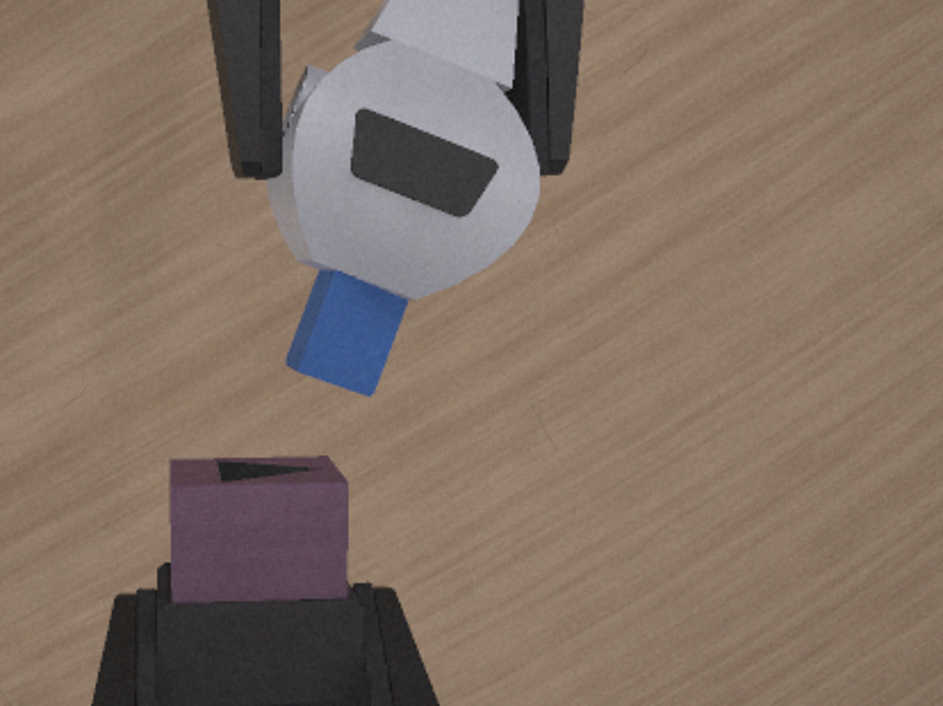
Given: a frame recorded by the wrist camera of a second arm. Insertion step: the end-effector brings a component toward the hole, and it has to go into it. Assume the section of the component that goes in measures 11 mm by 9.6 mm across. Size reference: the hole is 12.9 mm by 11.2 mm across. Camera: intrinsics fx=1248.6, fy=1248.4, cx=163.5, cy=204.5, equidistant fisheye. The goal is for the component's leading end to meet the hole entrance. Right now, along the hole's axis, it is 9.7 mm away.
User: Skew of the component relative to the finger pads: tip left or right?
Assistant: left
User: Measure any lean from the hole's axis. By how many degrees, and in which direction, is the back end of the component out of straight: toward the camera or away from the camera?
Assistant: 4°, away from the camera
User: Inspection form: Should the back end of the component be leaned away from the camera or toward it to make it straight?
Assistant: The back end should be leaned 4° toward the camera.
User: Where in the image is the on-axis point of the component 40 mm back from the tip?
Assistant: (442, 33)
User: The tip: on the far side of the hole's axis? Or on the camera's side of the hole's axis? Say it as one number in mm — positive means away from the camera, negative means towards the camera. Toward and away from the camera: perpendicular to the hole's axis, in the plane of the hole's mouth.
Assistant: 2
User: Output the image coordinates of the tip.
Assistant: (317, 378)
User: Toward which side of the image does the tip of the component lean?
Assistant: Left
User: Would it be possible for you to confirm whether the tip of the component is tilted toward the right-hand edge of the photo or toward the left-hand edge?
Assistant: It is tilted toward the left-hand edge.
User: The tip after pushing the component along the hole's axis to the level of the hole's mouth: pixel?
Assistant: (317, 467)
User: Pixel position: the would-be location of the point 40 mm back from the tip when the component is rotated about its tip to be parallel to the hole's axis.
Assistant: (312, 5)
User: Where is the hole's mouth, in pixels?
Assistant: (254, 470)
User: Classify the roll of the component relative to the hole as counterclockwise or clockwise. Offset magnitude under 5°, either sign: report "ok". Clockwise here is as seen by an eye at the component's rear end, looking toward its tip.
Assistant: ok
